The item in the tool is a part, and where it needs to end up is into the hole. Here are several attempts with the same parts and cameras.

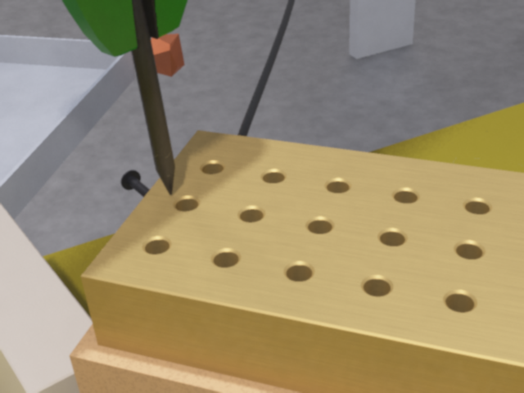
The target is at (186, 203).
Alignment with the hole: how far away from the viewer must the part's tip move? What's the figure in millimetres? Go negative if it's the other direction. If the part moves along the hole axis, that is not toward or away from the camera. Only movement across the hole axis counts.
-5

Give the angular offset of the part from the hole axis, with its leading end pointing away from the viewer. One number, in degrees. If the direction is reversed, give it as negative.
-8

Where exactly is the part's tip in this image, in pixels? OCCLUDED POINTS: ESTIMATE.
(170, 194)

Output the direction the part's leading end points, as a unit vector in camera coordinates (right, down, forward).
[0.12, 0.88, 0.46]

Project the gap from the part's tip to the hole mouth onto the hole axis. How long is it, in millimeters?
1 mm

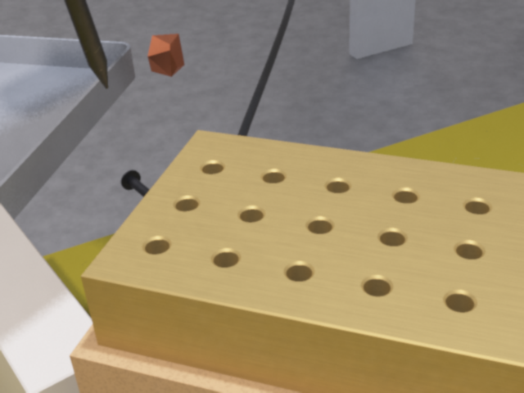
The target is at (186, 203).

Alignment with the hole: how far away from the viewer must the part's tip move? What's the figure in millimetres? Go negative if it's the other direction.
-29

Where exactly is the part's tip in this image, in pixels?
(107, 88)

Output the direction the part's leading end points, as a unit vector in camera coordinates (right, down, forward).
[0.20, 0.79, 0.58]

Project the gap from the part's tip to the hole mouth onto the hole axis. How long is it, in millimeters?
24 mm

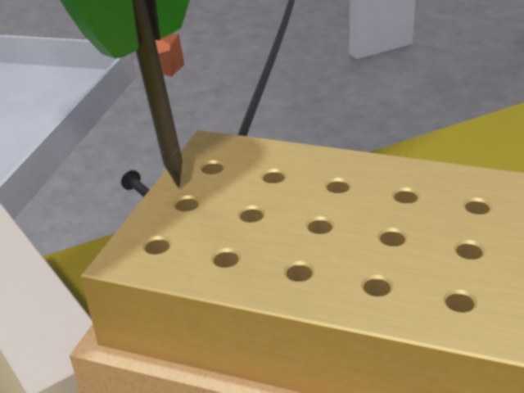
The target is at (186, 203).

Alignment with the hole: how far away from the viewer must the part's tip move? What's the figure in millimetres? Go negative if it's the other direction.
-7

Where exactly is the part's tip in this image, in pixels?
(178, 186)

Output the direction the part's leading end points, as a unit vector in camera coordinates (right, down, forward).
[0.13, 0.81, 0.57]

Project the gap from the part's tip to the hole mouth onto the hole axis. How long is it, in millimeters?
1 mm

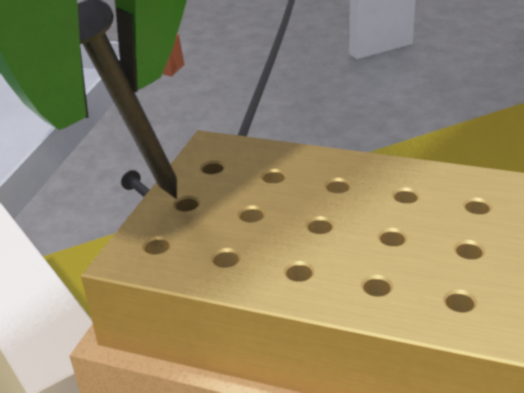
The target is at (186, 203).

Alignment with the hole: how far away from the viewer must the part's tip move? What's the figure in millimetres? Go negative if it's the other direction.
-3

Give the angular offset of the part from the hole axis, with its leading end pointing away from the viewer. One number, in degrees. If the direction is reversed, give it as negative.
19

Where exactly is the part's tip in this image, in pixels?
(176, 197)

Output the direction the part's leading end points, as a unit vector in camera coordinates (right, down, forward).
[0.19, 0.56, 0.81]

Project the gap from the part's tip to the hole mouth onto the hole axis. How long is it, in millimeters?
1 mm

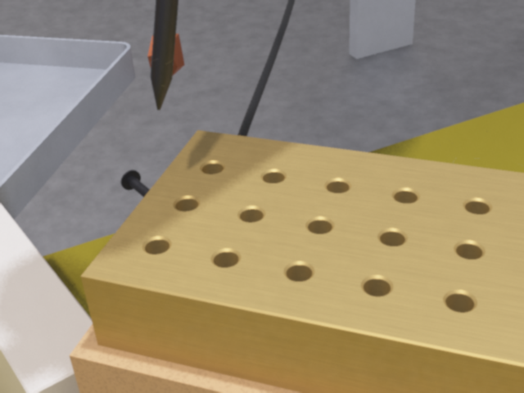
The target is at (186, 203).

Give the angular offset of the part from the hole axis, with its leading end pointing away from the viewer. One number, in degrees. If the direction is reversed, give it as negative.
-13

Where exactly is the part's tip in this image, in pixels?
(158, 109)

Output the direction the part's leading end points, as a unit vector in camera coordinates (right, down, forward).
[-0.12, 0.93, 0.34]

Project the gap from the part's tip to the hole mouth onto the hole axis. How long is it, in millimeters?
29 mm

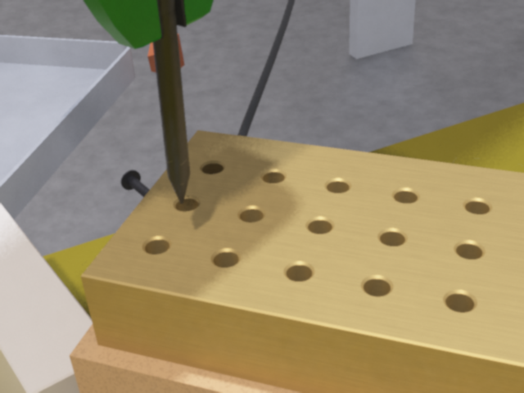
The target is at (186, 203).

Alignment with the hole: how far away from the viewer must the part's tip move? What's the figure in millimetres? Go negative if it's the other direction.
20

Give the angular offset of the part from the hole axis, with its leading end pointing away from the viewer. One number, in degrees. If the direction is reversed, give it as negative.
-2

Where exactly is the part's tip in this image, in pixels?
(181, 203)

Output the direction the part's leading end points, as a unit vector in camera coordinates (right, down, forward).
[0.03, 0.84, 0.54]

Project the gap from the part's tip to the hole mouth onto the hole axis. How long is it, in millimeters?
14 mm
